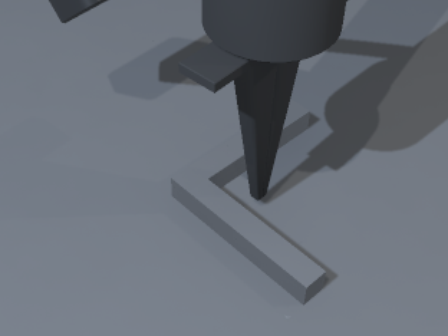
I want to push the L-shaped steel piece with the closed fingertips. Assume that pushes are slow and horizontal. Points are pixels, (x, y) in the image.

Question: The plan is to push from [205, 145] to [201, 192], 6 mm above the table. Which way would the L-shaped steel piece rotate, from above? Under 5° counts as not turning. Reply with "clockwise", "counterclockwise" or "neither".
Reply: counterclockwise

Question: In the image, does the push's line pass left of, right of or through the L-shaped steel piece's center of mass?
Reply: Left of it

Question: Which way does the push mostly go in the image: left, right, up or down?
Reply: down
